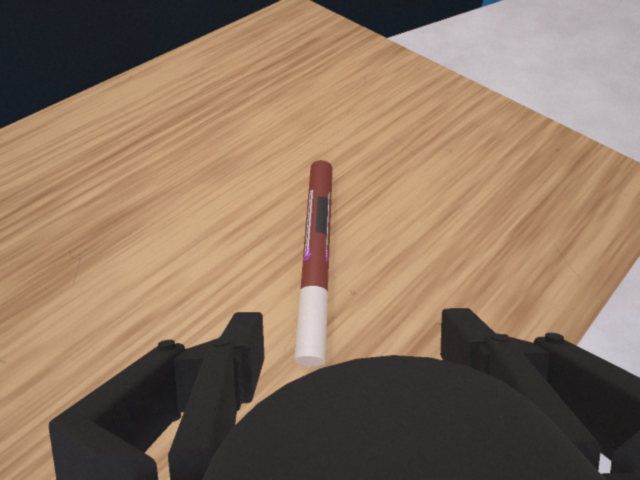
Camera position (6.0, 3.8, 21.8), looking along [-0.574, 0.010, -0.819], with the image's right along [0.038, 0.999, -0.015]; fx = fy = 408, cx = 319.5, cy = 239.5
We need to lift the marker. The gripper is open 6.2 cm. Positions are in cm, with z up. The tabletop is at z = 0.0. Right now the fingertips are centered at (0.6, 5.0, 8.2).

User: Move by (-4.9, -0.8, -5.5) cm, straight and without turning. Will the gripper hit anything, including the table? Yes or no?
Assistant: No

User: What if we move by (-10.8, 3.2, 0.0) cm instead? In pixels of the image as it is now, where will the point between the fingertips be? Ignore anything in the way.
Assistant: (398, 128)

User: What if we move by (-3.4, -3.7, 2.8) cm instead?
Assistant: (238, 212)

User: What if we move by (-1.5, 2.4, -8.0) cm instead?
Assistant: (387, 364)

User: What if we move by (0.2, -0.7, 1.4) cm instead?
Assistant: (334, 325)

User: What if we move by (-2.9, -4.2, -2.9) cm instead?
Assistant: (249, 302)

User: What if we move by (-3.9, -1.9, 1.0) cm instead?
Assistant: (294, 231)

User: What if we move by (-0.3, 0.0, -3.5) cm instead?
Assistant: (347, 360)

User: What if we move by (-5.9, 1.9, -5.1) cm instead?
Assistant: (372, 265)
